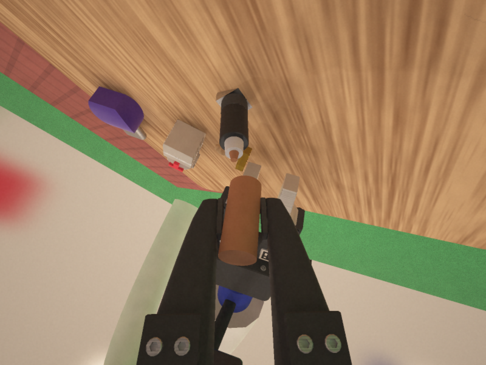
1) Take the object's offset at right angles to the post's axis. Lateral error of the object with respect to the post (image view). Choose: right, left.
Right
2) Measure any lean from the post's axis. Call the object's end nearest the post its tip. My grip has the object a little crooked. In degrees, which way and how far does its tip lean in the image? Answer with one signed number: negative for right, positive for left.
-6.5°
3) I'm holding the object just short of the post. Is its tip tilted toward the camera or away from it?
Away from the camera.
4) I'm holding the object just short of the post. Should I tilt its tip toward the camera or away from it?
Toward the camera.
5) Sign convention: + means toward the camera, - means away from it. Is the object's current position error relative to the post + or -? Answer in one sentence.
The error is +.
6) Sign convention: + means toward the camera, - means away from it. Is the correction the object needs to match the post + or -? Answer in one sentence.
The correction is -.
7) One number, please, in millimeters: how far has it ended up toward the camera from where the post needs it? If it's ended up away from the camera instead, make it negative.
+10.5 mm
